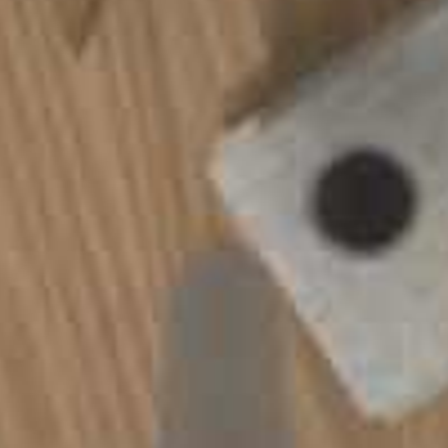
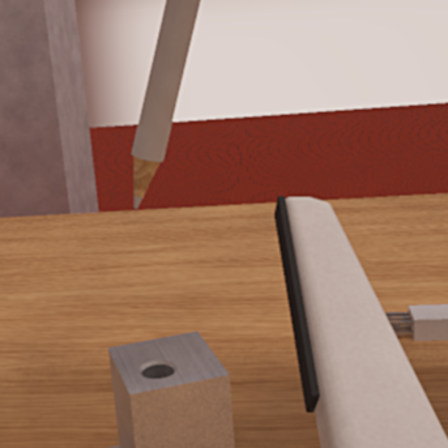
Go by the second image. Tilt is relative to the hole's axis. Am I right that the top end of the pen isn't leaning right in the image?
No
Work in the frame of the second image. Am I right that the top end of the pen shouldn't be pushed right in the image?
Yes
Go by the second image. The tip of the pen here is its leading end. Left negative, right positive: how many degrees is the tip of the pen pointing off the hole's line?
-18°
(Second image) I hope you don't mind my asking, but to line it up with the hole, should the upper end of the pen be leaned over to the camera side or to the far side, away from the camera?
Camera side
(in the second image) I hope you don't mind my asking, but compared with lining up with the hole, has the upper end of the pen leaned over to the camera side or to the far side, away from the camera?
Far side
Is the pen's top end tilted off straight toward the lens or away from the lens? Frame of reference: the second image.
Away from the lens, 2 degrees.
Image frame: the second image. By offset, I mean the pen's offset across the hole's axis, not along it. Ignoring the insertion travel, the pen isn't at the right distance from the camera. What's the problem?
It's too close to the camera.
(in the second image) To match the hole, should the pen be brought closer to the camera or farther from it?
Farther
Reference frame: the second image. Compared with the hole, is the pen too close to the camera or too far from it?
Too close
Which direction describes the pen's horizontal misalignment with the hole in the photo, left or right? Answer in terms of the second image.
Left
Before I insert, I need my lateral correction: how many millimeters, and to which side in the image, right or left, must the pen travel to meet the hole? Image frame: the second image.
2 mm, right
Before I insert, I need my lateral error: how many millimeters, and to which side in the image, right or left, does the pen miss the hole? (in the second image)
2 mm, left
